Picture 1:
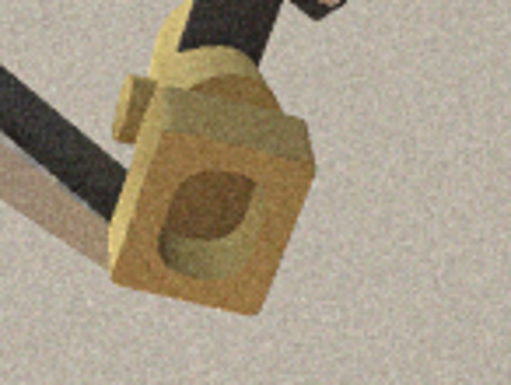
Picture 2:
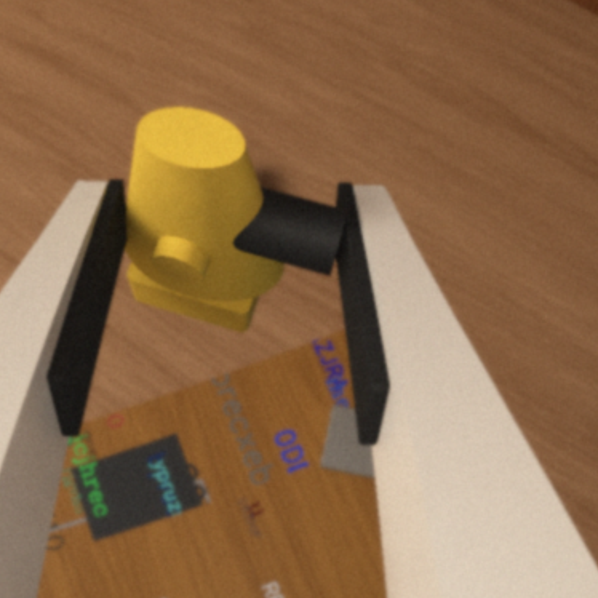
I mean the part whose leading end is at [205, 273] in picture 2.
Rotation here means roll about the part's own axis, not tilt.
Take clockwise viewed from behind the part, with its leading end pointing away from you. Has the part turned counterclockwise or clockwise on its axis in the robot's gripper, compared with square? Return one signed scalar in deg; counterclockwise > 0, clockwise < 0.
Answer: -16
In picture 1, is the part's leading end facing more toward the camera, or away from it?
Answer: Toward
